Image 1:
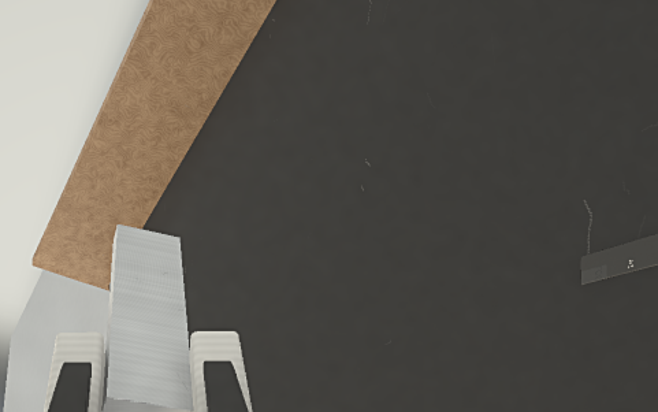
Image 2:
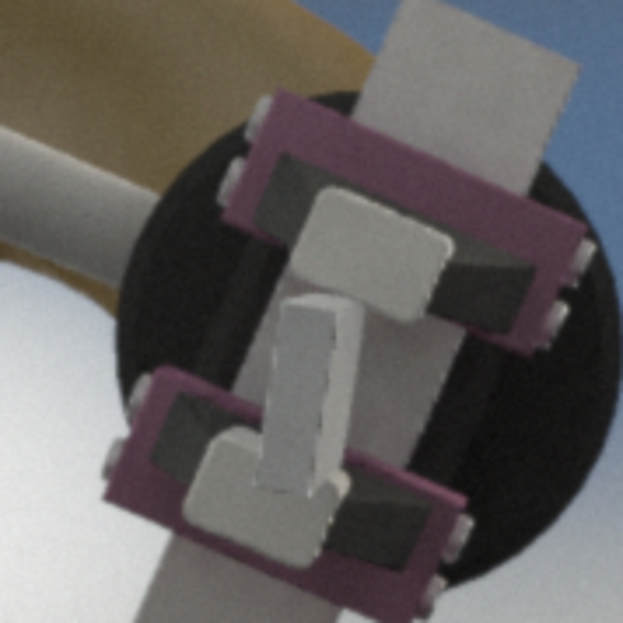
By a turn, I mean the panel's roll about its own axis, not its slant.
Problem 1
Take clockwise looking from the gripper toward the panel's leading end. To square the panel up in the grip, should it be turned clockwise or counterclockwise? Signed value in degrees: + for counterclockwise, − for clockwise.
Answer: +15
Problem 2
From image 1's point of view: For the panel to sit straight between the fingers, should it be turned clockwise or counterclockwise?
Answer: counterclockwise
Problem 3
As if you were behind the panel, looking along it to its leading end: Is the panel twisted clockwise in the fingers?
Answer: yes
